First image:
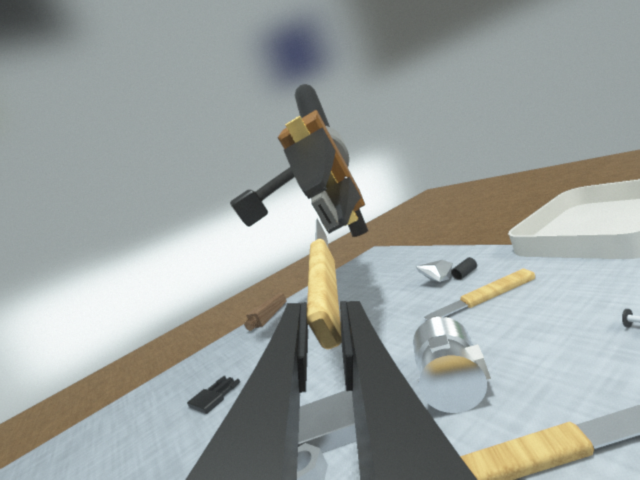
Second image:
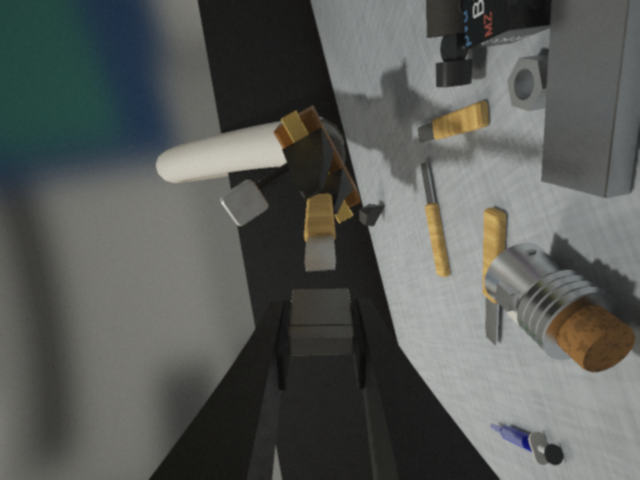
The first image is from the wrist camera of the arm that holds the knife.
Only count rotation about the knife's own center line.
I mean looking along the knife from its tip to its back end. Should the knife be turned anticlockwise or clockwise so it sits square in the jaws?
Anticlockwise
